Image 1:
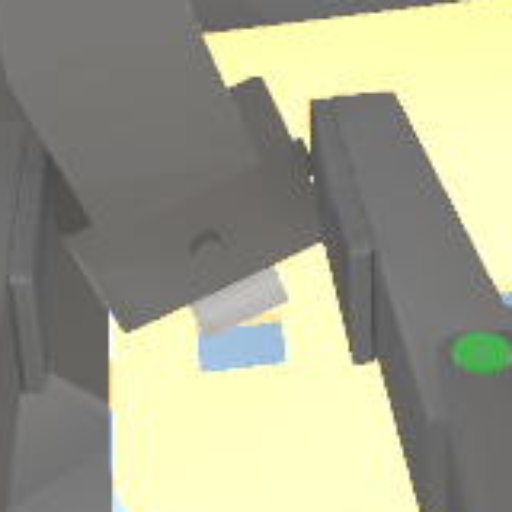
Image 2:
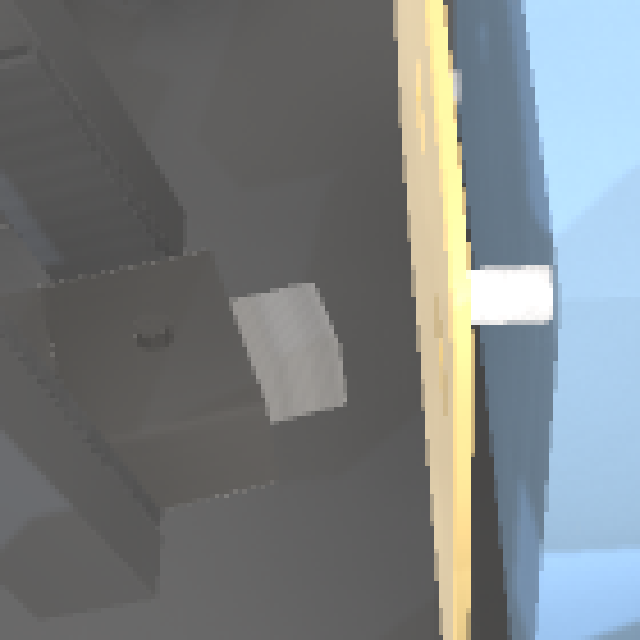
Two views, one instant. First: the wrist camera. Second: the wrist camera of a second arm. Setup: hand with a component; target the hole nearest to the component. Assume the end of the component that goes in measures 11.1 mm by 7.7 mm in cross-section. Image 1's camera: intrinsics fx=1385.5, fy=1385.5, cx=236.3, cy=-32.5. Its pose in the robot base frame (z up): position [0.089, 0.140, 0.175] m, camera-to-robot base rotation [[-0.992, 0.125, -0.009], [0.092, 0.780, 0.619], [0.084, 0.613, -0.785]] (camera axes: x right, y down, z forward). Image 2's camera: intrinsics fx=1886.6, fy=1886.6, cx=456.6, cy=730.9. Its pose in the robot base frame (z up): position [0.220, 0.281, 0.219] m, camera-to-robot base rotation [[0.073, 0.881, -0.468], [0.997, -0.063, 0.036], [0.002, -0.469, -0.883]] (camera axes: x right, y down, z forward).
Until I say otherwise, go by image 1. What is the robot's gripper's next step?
Tilt the component's tail end 12.8° to the right, pivoting on its tip. Turn it 12.2° clockwise, as seen from its tail end. Shift the component 0.8 mm to the left and 2.0 mm further from the camera. Then guide it straight in.

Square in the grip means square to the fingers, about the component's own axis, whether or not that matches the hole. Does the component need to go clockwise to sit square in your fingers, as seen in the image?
Yes

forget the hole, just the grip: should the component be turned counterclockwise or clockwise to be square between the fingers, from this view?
clockwise
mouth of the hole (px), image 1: (240, 342)
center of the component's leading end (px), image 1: (240, 298)
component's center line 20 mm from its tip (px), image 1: (186, 196)
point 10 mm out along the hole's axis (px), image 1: (233, 293)
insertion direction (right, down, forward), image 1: [0.09, 0.78, 0.62]
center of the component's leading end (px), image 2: (330, 342)
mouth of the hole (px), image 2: (441, 355)
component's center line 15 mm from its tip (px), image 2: (189, 375)
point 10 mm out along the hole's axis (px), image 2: (345, 360)
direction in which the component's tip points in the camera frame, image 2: [0.96, -0.26, 0.14]
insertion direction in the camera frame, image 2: [1.00, -0.06, 0.04]
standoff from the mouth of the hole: 11.4 mm
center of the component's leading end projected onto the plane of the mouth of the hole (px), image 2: (440, 336)
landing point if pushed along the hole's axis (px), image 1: (248, 354)
